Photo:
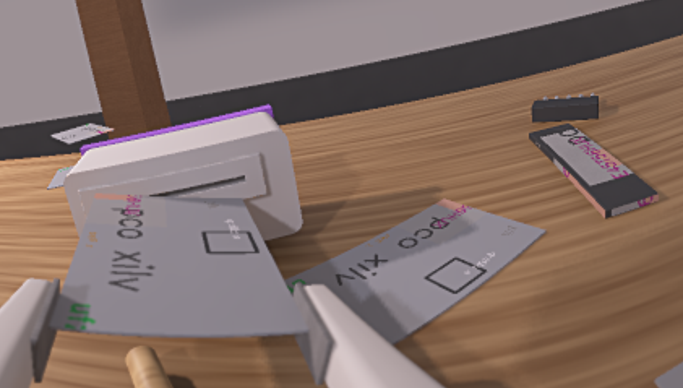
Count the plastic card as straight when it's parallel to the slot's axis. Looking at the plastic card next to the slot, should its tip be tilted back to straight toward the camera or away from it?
Its tip should be tilted back toward the camera.
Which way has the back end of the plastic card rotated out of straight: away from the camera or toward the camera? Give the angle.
Toward the camera, 2°
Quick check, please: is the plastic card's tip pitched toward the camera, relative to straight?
No
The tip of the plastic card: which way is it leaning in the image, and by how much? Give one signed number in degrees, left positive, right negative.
5°
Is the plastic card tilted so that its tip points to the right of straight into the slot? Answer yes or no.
no
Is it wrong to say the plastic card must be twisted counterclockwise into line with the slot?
No
